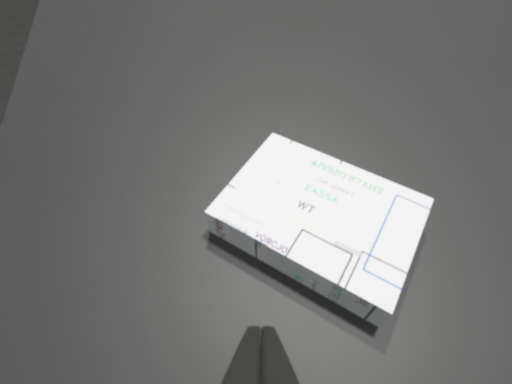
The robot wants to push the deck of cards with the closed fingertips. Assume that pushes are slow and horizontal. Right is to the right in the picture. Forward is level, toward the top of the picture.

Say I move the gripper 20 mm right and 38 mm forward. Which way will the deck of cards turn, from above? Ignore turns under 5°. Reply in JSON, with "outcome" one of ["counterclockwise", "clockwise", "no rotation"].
{"outcome": "no rotation"}

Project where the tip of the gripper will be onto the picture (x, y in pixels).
(304, 240)

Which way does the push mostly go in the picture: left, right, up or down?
up

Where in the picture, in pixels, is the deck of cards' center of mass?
(317, 215)

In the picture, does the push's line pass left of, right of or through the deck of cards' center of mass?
Through it

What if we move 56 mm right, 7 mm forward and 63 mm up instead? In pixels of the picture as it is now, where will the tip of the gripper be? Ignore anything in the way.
(511, 224)

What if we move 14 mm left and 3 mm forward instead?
(223, 323)
